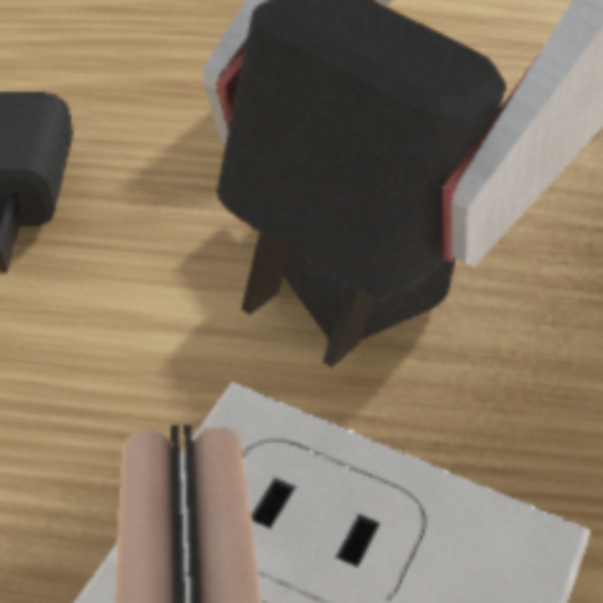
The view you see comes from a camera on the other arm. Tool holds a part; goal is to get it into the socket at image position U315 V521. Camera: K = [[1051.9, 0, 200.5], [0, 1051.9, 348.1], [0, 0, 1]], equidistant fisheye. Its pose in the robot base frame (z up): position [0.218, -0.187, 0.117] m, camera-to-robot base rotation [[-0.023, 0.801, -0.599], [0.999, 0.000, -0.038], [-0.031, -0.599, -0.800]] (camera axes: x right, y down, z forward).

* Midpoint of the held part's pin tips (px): (299, 328)
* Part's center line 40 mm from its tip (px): (378, 49)
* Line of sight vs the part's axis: 49.0 degrees
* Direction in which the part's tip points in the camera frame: [-0.15, 0.71, 0.69]
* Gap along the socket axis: 22.5 mm
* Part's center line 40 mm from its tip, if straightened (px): (338, 49)
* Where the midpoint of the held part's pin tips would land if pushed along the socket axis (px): (282, 442)
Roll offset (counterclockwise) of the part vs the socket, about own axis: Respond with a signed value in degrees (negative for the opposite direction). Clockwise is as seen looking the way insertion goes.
-10.8
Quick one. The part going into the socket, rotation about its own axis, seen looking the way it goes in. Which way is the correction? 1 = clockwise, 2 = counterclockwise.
2
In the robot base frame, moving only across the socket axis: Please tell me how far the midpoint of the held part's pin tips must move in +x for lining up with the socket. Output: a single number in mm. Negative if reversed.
13.5
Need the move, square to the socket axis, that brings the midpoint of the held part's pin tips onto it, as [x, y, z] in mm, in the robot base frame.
[13.5, 4.1, 1.5]
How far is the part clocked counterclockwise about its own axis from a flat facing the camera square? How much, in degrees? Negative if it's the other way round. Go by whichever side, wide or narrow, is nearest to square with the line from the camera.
-23.9
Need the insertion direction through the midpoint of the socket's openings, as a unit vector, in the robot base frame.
[0.13, -0.07, -0.99]
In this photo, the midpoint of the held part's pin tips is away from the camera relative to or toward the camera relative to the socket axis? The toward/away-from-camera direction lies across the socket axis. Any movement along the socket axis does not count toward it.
Away
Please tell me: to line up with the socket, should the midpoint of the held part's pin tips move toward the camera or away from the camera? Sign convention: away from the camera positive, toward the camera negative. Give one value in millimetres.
-12.6
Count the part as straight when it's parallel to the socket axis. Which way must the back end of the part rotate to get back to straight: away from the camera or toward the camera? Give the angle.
Toward the camera, 2.9°
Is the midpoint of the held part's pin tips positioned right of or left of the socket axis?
Left
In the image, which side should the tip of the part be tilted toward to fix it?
Right
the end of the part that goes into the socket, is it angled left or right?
left
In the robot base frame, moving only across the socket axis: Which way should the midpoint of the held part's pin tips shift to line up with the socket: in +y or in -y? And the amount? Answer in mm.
+y, 4.1 mm
